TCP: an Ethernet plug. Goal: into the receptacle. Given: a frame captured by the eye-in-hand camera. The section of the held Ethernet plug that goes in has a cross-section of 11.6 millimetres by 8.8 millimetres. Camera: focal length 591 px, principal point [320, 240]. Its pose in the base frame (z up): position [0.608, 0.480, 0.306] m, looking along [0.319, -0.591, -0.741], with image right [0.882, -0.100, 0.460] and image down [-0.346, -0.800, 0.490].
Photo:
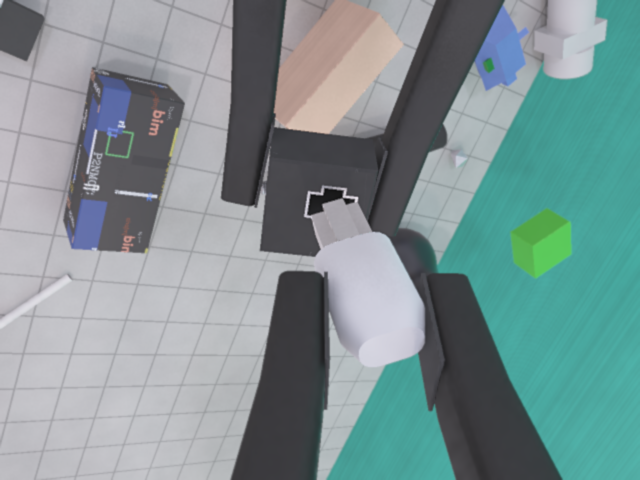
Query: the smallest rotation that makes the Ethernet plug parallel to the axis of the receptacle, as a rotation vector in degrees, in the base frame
[-3, -12, -1]
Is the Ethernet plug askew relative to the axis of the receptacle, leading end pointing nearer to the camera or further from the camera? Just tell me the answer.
nearer
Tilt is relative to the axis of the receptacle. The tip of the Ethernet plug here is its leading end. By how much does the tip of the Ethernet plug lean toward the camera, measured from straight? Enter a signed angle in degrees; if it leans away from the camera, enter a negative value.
2.5°
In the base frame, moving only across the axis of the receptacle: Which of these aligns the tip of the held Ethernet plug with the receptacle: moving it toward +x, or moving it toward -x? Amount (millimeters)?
-x, 1 mm
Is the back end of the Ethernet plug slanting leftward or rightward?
It slants rightward.
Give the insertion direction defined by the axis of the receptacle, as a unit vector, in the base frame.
[0.45, 0.00, -0.89]
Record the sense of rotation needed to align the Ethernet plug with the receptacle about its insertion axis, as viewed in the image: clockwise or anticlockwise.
clockwise
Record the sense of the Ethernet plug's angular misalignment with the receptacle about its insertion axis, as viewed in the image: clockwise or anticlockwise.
anticlockwise
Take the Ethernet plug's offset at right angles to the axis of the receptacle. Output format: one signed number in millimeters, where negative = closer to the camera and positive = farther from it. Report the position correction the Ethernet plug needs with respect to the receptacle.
3
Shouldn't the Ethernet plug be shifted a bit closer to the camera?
No
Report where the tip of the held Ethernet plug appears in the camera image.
[336, 218]
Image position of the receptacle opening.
[330, 207]
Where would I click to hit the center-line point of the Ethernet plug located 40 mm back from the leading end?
[387, 337]
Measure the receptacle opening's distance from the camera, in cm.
15.3 cm
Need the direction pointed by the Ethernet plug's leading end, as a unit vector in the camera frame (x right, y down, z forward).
[-0.23, -0.60, 0.77]
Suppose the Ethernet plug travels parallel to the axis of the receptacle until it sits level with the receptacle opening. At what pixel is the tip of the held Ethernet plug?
[334, 198]
